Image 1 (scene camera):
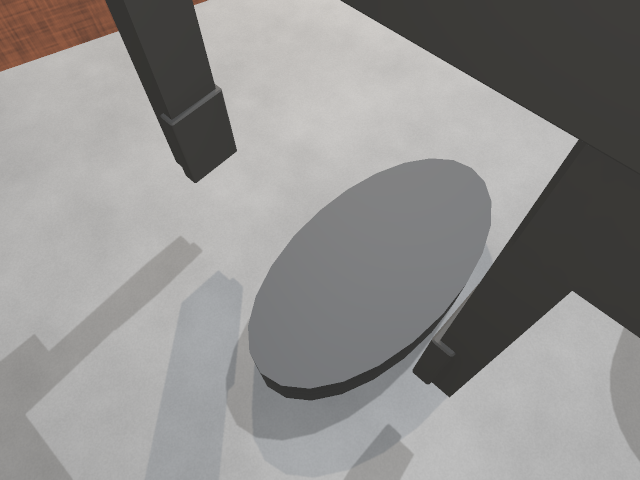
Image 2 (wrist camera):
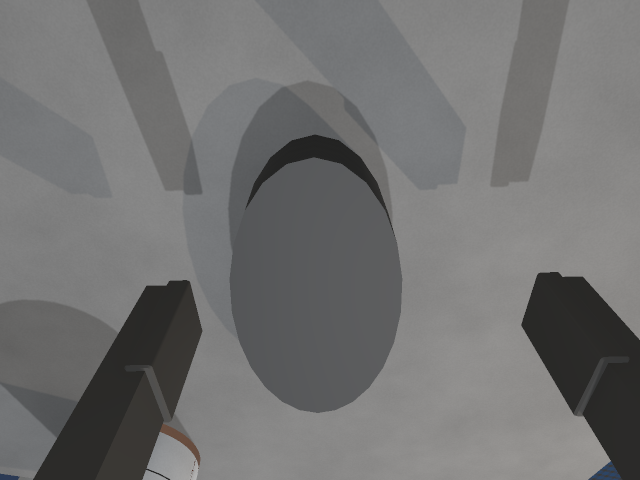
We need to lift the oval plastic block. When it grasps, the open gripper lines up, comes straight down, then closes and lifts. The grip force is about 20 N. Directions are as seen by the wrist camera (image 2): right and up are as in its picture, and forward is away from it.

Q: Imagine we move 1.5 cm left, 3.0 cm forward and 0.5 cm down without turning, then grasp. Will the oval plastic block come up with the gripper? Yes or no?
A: Yes

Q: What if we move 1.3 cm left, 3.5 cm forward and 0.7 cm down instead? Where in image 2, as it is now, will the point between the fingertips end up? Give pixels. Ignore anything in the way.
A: [319, 306]

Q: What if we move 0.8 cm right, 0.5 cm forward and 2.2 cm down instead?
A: [385, 368]

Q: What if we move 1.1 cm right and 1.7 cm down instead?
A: [396, 358]

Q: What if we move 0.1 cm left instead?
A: [357, 303]

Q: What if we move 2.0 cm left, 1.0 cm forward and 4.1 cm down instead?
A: [300, 421]
